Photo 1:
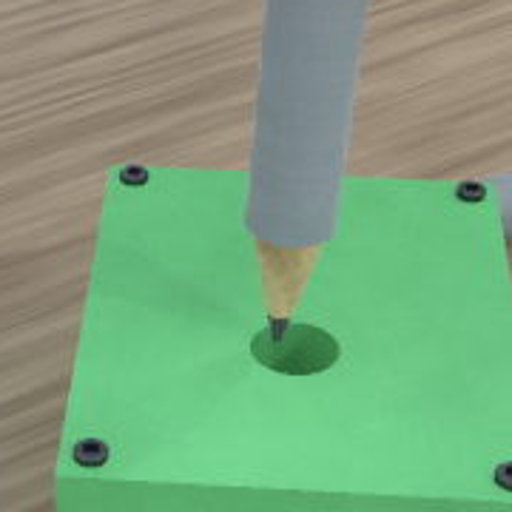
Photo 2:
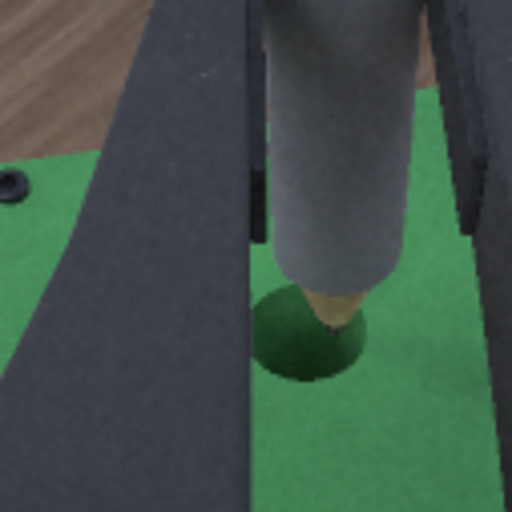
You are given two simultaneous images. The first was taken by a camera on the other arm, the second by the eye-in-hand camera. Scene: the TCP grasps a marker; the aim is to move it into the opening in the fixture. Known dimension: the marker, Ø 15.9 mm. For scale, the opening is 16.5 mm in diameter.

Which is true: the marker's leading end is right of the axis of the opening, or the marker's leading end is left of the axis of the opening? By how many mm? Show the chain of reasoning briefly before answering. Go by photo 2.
Lower end at x=334, y=332, opening at x=306, y=331
Gap along the axis ≈ 0.7 mm
Pushed straight in, it lands at x=334, y=335
Its miss has a component of 28.5 px right
Scale that way ≈ 7.47 px/mm
Offset = 28.5 / 7.47 = 3.8 mm
Final answer: Right, 3.8 mm
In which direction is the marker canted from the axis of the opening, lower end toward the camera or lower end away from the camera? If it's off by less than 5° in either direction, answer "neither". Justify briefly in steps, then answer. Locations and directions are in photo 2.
If it were straight, the marker would be seen about 32° from end-on
It's seen about 29° from end-on
Its top leans 32 - 29 = 3° toward the camera, so its lower end points away from the camera
Final answer: neither
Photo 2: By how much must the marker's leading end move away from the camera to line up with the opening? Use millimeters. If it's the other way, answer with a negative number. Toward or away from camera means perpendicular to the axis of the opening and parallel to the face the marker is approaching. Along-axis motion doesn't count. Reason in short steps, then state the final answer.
Photo 2: lower end at x=334, y=332, opening at x=306, y=331
Photo 1: lower end at x=276, y=339, opening at x=295, y=348
Let g be the gap along the axis, d the offset away from photo 2's camera, and s the offset to the right in photo 2
s ≈ 3.8 mm
In photo 2 it looks -0.1 mm out along the axis: 0.53 g + 0.85 d - 0.02 s = -0.1
In photo 1 it looks 1.4 mm out along the axis: 0.81 g - 0.56 d + 0.14 s = 1.4
Solving: g = 0.7 mm, d = -0.5 mm
Final answer: 0.5
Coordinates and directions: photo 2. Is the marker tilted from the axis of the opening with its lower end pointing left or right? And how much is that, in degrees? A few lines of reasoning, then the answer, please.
Lower end at x=334, y=332
50 mm back along its center line: x=341, y=111
If it were straight, that would be at x=348, y=96
The difference has a component of 6.5 px left
At about 9.21 px/mm, that's 6.5 / 9.21 = 0.7 mm
Its top leans asin(0.7 / 50) = 1° that way, so its lower end points right
Final answer: Right, 1°
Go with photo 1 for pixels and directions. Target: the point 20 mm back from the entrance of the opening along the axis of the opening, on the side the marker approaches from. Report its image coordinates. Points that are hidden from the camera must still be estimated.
x=304, y=253
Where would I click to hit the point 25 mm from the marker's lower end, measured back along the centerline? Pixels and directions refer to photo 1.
x=291, y=215
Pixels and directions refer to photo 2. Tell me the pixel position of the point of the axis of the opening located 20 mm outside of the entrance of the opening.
x=308, y=249
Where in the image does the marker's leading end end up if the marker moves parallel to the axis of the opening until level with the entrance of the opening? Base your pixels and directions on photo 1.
x=276, y=342
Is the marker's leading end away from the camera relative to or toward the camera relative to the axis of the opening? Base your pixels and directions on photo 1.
Away
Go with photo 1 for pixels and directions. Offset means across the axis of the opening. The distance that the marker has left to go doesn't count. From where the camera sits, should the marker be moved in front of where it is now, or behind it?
in front
